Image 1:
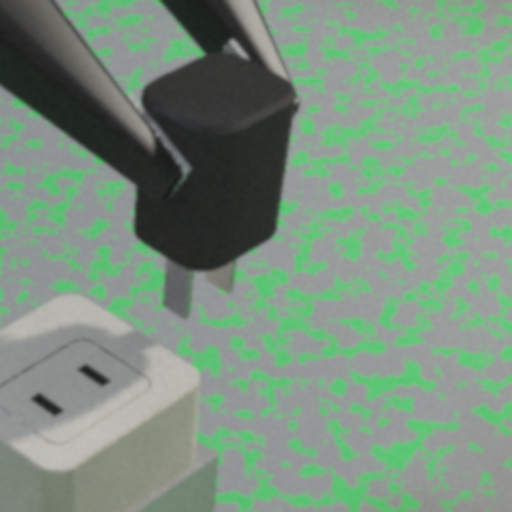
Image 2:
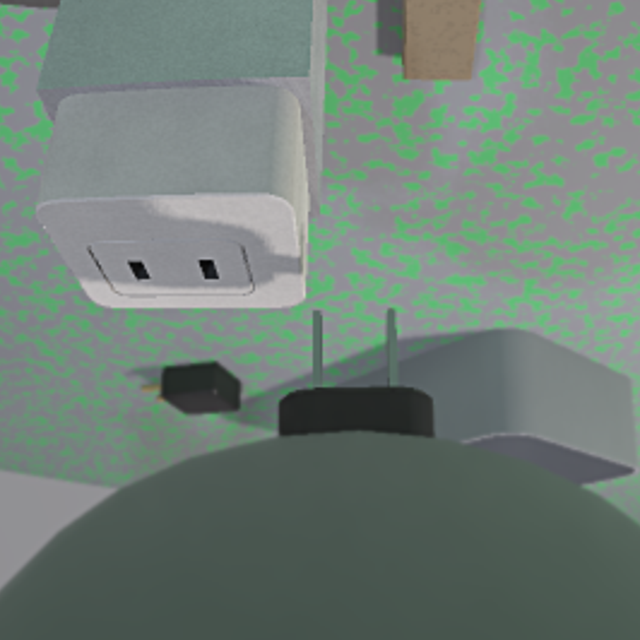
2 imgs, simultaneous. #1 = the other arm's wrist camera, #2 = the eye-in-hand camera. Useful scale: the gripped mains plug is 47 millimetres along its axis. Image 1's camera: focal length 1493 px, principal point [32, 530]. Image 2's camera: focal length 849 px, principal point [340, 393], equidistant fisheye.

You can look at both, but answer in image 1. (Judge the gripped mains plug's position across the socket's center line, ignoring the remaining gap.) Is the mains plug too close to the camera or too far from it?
Too far
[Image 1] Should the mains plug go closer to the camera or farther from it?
Closer
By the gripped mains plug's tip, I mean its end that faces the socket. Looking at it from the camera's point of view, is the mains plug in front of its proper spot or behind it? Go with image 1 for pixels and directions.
behind
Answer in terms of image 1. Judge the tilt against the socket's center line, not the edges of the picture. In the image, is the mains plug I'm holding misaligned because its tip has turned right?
No
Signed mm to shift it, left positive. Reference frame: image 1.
25.0 mm
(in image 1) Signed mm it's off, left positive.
-25.0 mm
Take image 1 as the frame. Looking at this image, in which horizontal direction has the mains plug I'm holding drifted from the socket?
To the right.
